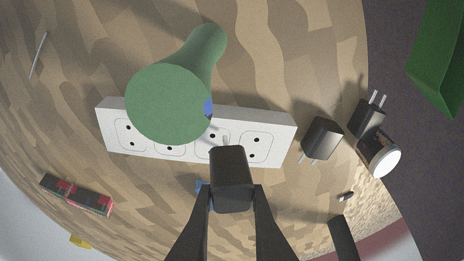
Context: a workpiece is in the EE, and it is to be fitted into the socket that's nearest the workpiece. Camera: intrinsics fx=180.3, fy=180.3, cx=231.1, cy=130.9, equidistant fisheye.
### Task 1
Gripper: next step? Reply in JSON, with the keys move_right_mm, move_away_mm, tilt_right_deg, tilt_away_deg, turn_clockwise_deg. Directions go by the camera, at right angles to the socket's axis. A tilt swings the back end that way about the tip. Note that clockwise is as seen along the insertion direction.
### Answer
{"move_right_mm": -11.6, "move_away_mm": 3.4, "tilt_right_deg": -4, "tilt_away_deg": 0, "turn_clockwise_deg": 8}

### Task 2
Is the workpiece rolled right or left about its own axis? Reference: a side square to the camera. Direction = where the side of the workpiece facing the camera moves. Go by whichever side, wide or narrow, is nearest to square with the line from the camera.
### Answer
Right
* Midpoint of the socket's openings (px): (211, 144)
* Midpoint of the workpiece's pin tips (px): (225, 145)
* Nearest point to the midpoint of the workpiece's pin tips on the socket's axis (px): (211, 148)
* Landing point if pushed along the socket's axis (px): (225, 141)
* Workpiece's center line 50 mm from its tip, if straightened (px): (226, 195)
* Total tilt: 4°
